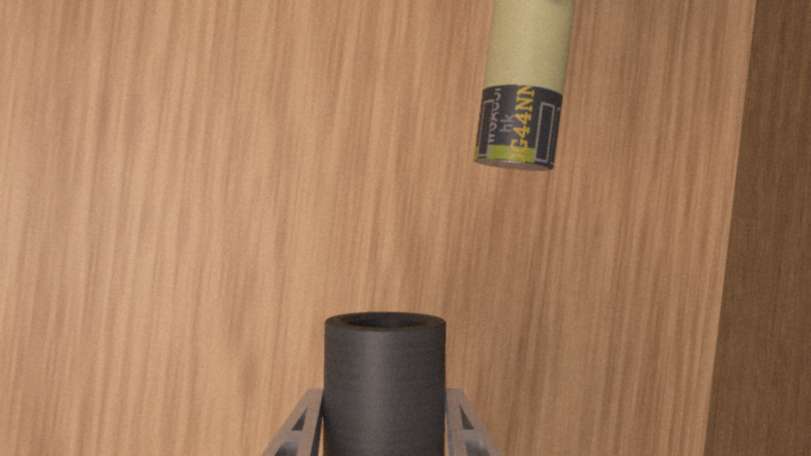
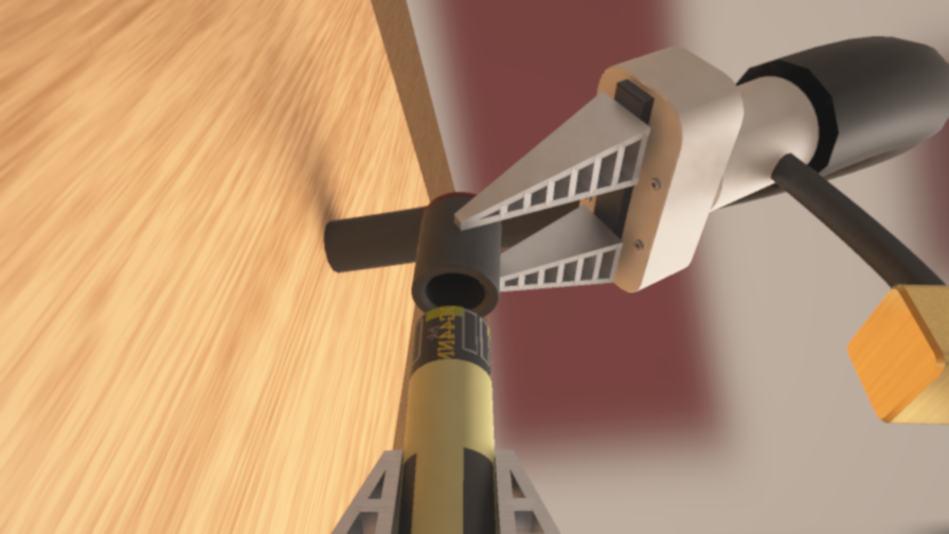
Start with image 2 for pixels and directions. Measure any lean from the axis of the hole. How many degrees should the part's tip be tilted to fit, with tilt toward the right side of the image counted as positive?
3°
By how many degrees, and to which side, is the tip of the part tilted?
3° to the left
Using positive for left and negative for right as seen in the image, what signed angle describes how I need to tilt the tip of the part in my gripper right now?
-3°
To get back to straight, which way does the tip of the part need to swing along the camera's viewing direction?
Toward the camera
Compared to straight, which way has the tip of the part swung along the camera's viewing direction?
Away from the camera
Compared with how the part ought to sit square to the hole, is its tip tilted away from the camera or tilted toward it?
Away from the camera
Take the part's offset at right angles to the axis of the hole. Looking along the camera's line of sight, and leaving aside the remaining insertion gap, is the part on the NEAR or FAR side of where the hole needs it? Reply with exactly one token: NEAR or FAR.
NEAR
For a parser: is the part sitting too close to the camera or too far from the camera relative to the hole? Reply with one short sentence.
It is too close to the camera.
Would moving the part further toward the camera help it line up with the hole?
No
